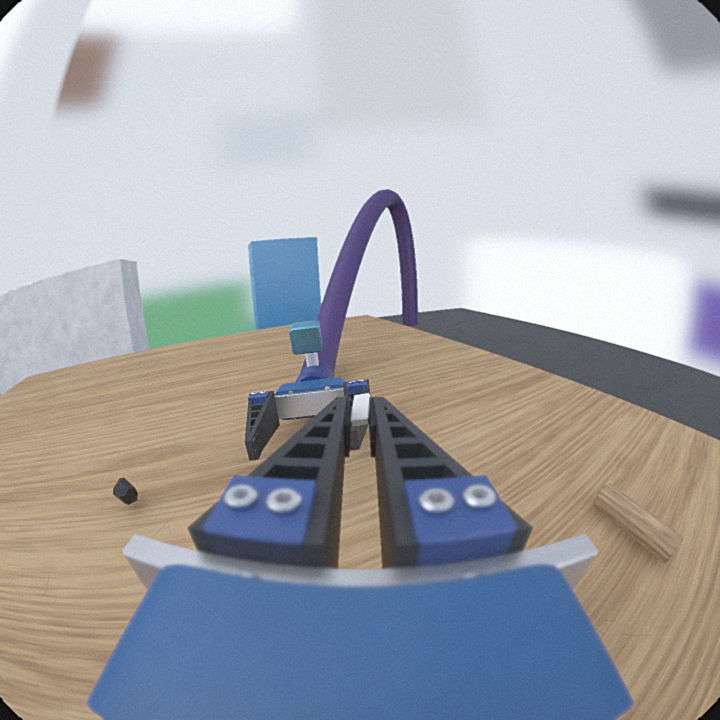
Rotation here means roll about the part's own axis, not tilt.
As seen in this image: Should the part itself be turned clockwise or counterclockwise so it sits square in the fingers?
clockwise
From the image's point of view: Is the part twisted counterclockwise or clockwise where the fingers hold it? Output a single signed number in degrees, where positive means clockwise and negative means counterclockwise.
-11
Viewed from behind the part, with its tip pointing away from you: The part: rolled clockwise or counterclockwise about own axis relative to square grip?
counterclockwise
